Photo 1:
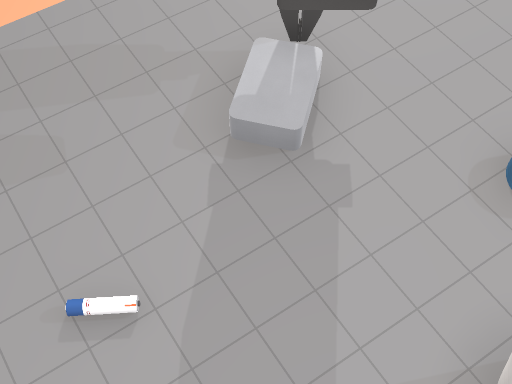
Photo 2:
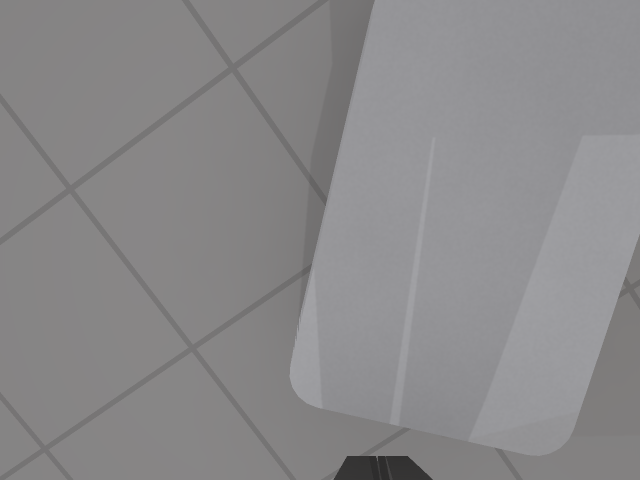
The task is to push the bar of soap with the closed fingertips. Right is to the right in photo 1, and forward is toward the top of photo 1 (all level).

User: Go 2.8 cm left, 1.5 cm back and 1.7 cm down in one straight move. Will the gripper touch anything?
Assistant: Yes.
